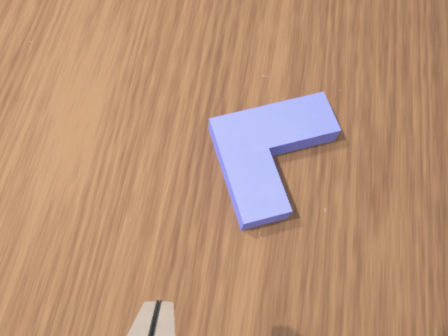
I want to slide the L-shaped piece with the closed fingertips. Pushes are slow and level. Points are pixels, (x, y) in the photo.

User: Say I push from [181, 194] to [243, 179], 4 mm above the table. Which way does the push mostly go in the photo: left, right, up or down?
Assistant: right

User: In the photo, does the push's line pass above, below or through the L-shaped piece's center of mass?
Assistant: Below it

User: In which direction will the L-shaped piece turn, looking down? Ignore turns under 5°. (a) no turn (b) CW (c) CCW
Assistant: c
